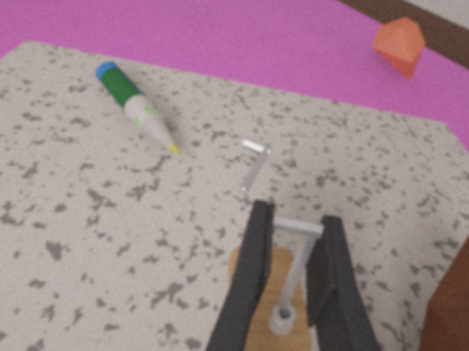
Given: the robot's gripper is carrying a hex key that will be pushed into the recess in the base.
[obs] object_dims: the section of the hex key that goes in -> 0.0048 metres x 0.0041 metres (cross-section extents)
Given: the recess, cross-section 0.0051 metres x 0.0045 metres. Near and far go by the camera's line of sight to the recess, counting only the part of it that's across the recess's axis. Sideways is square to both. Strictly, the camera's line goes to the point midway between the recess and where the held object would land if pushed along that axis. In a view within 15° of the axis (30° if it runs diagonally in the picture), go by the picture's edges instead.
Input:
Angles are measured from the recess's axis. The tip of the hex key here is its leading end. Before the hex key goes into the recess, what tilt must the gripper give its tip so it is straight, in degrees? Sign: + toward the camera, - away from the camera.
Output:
-2°
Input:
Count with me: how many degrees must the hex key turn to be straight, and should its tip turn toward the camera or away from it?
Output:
2 degrees, away from the camera.
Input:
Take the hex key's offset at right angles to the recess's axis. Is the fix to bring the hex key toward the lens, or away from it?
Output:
Toward the lens, 2.3 mm.
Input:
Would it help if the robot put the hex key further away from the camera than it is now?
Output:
No
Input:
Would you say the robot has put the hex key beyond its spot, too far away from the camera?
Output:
Yes
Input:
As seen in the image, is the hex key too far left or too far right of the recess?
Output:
Too far left
